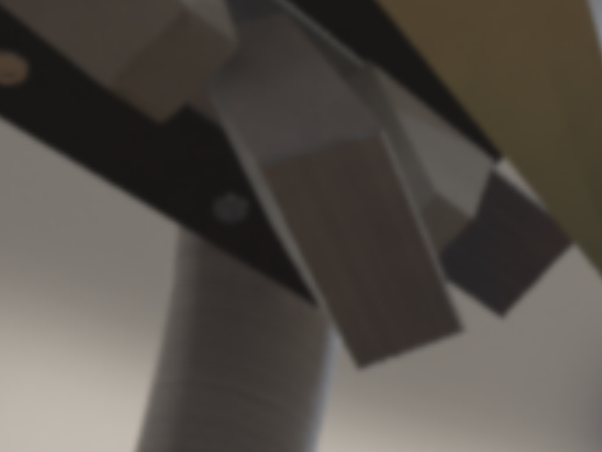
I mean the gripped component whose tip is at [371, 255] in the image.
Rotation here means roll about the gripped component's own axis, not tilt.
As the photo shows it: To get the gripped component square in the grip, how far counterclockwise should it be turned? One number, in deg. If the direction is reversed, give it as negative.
31
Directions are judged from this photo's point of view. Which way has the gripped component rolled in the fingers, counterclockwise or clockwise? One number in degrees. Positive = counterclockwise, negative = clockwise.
-31
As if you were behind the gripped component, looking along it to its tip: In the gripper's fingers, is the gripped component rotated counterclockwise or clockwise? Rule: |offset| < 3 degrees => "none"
Counterclockwise
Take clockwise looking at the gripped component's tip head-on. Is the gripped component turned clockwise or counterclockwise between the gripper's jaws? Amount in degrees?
Clockwise, 31 degrees
